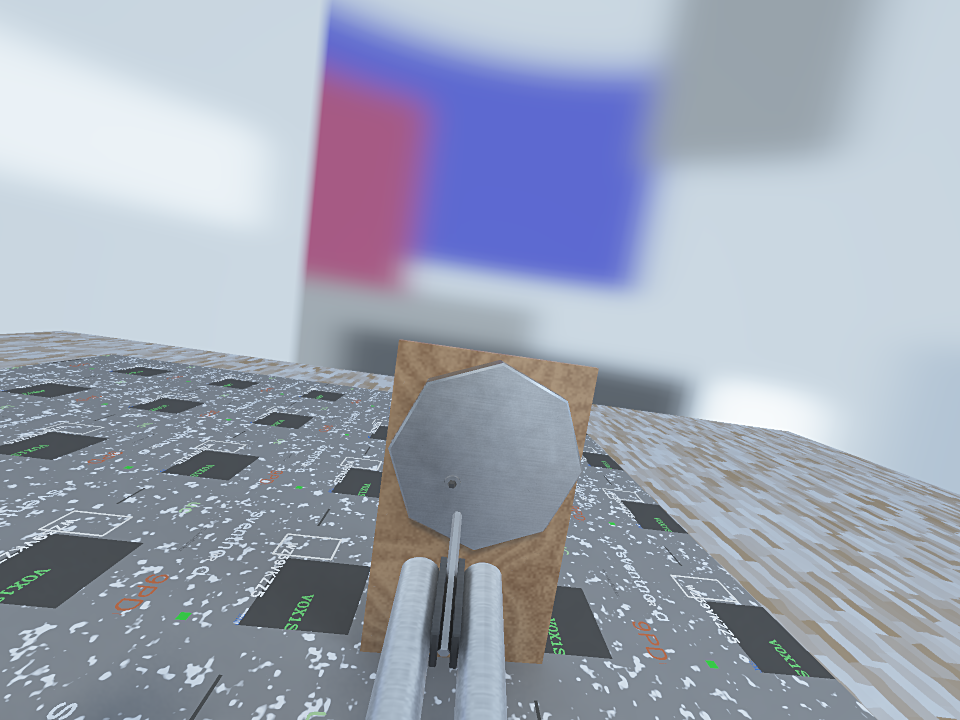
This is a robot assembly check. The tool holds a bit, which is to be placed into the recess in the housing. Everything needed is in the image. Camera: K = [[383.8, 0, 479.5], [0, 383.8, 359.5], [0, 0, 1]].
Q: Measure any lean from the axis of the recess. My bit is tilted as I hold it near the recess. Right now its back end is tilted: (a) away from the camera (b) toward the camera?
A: a
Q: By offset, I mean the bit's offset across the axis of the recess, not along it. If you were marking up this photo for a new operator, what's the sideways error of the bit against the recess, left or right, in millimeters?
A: Right, 2.2 mm
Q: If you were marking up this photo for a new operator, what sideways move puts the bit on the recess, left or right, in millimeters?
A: Left, 2.2 mm
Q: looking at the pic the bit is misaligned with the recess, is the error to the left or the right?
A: to the right
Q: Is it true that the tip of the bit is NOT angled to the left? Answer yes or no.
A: yes
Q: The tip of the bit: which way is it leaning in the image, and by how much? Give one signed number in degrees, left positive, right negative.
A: -5.1°
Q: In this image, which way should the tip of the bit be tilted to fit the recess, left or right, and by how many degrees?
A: Left, 5.1 degrees
